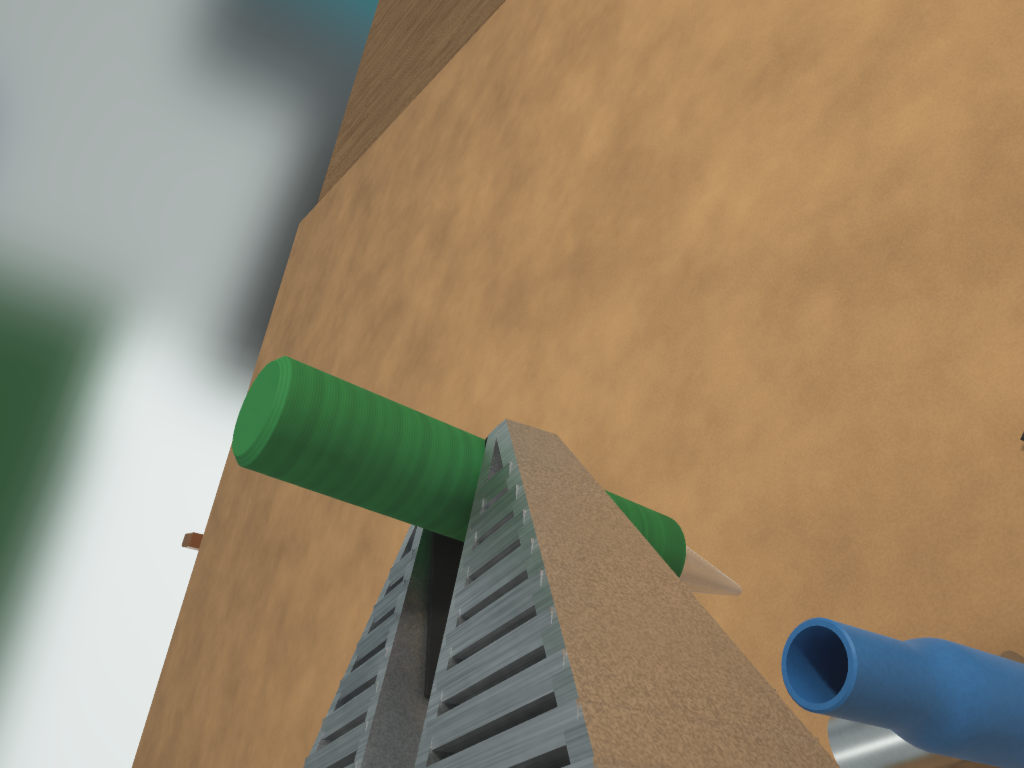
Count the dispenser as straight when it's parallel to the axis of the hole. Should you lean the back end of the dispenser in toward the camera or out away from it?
away
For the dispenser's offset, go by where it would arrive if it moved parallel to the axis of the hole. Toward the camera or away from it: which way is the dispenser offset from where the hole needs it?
Away
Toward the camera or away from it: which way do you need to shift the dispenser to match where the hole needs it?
Toward
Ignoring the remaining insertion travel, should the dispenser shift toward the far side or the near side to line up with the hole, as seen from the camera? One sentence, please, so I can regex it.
It should shift toward the near side.
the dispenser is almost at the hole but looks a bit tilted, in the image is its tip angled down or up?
its tip is angled down.
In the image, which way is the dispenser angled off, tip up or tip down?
Tip down
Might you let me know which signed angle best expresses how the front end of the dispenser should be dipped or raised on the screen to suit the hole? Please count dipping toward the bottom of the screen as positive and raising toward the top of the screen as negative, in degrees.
-3°
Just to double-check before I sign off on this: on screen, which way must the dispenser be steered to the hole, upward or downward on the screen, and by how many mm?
Downward, 8 mm
